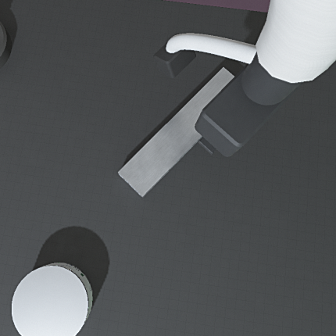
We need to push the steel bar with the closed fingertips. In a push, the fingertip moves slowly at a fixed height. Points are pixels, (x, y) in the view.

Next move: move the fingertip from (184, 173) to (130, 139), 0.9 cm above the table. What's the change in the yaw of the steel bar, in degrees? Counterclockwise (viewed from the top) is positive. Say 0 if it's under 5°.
-36

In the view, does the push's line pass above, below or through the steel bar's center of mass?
Below it

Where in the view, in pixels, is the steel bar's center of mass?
(183, 131)

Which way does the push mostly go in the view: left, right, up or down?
left
